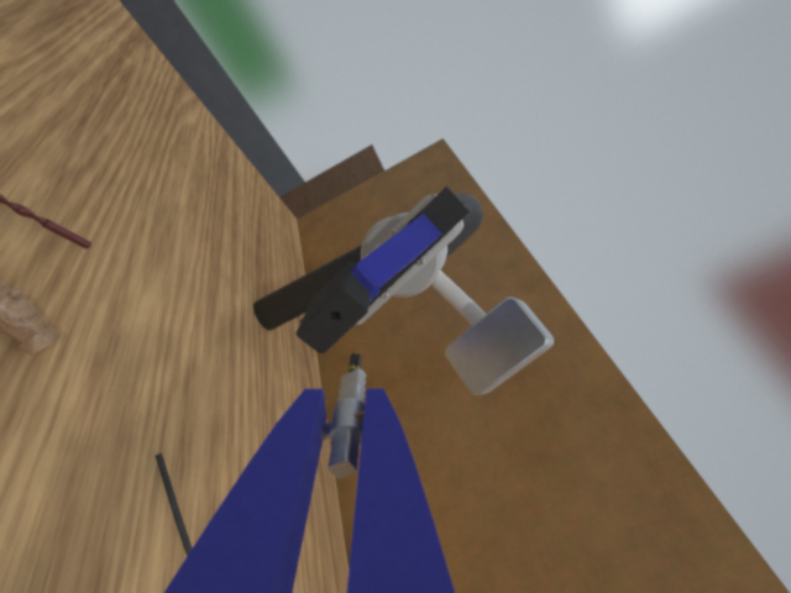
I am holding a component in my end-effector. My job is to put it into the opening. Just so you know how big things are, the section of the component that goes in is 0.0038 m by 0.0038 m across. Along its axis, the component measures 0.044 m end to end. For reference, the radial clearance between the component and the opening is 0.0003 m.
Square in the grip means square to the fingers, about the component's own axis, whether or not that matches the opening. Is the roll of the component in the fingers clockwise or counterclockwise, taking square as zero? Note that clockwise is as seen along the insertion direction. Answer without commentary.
Counterclockwise
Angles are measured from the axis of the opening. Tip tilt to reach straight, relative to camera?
4.8° away from the camera.
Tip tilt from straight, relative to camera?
4.8° toward the camera.
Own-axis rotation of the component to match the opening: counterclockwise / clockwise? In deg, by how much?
Can't tell exactly from this view: probably between 4.0 deg counterclockwise and 39.0 deg counterclockwise. A closer look or another angle would help.
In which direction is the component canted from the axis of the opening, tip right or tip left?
Left
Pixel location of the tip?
(355, 356)
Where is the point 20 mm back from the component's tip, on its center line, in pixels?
(350, 400)
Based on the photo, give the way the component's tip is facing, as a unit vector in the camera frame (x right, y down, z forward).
[-0.01, -0.52, 0.86]
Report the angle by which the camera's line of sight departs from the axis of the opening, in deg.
30.0 deg
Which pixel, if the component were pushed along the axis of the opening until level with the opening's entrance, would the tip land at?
(363, 319)
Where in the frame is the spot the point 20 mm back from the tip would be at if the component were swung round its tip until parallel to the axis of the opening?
(348, 395)
